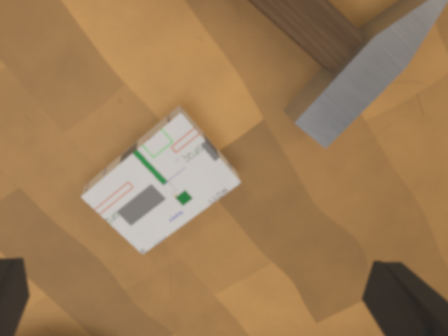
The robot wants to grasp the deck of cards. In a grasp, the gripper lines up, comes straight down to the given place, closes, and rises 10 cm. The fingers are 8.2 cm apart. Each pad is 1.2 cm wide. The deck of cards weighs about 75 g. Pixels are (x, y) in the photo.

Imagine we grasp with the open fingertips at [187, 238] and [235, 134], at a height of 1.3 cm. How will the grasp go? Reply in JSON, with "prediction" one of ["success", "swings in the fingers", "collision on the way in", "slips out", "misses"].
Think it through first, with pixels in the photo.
Way in: clear.
The fingers overlap it by 0.4 cm from their tips.
They meet a corner or a slope.
That's too steep for friction to hold.
Answer: {"prediction": "slips out"}
